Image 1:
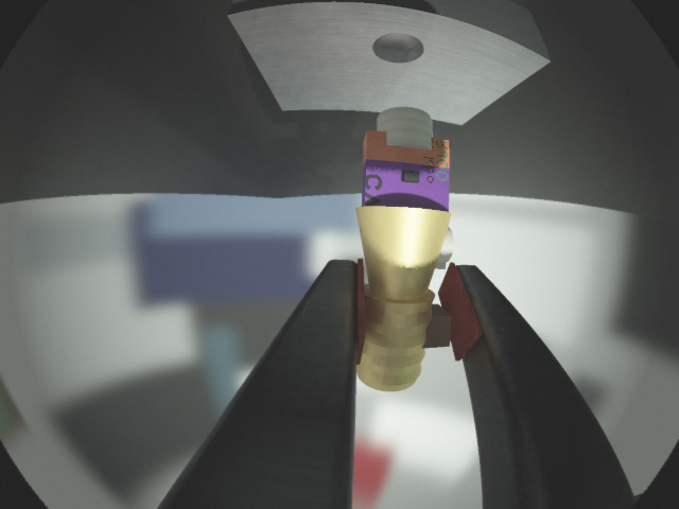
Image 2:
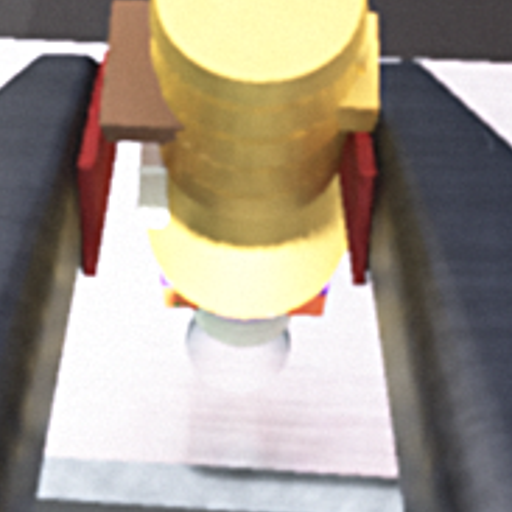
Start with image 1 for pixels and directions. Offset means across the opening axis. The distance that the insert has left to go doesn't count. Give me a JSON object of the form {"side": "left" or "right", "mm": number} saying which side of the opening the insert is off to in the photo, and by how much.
{"side": "right", "mm": 0.7}
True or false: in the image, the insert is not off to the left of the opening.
True
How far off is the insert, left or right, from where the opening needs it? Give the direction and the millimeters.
0.7 mm right
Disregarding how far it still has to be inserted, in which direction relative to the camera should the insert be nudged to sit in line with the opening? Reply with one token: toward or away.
away
